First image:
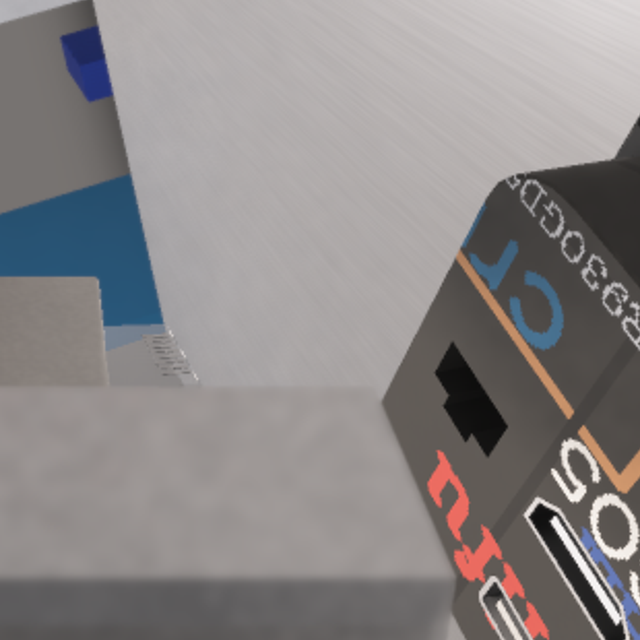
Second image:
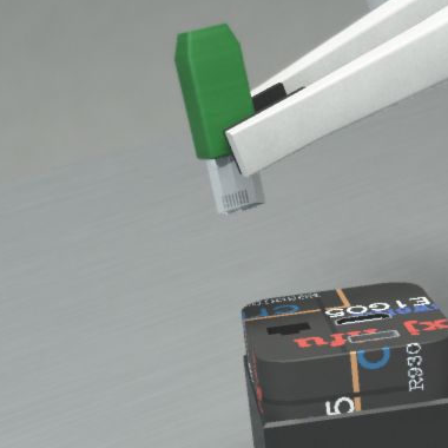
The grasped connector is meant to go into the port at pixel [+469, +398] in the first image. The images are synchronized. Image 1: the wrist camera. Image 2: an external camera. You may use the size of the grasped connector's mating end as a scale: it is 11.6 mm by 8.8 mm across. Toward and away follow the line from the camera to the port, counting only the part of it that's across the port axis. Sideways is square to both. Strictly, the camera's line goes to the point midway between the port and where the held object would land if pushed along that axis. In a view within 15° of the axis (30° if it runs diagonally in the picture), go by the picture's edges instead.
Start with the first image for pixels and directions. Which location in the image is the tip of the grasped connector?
(179, 377)

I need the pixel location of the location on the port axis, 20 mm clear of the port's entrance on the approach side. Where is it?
(323, 430)

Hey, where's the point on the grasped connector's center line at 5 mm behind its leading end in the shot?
(139, 379)

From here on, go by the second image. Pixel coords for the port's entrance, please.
(288, 328)

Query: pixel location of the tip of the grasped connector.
(241, 208)

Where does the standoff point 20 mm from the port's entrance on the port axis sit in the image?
(280, 258)

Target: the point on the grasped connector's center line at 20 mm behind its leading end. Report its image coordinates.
(225, 134)

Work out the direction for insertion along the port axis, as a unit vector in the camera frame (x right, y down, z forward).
[0.11, 0.92, 0.37]

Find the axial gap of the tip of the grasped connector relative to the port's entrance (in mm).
35

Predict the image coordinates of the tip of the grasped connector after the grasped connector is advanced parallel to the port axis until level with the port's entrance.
(256, 330)

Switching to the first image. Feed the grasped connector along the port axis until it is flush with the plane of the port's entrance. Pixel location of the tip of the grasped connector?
(435, 327)

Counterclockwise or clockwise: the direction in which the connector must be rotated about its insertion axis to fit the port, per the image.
clockwise

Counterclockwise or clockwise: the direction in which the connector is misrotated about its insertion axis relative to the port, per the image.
counterclockwise

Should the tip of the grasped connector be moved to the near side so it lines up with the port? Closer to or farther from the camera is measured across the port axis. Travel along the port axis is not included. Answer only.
yes

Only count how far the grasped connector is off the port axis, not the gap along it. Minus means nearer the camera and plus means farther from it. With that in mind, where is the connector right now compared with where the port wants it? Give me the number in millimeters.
+3 mm

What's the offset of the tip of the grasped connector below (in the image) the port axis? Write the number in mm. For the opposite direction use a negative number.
-9

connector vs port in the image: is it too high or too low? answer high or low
high

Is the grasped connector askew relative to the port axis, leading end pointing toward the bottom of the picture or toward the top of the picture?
down

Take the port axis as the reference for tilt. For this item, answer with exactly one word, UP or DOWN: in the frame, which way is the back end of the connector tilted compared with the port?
UP

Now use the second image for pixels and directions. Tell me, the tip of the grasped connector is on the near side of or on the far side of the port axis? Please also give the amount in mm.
1 mm to the far side

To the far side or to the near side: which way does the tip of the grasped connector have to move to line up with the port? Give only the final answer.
near side

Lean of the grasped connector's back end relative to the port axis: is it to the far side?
yes
